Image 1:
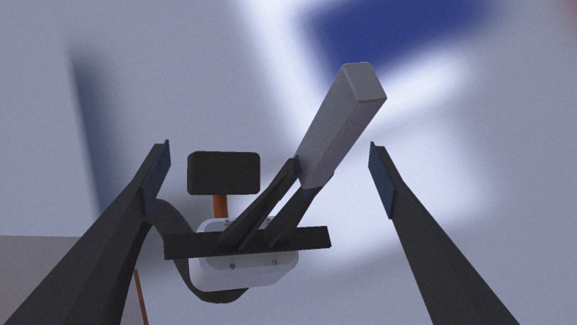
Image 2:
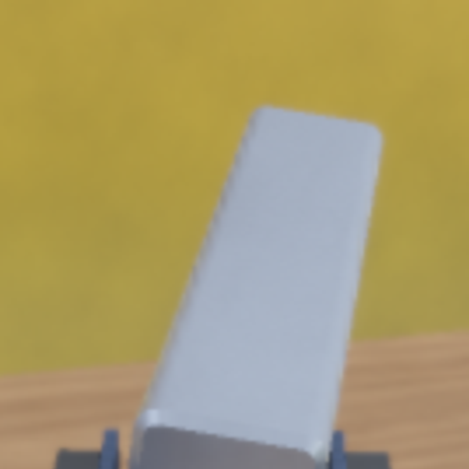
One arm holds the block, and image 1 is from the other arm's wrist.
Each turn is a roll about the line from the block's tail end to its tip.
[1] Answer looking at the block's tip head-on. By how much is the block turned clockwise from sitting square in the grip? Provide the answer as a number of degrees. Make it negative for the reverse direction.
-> -8

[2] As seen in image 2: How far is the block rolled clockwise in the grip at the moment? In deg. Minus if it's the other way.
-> 8

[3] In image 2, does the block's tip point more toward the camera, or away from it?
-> away

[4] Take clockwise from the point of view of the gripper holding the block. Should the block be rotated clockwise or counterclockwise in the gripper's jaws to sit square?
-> counterclockwise

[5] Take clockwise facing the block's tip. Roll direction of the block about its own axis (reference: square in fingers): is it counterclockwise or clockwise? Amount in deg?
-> counterclockwise, 8 deg
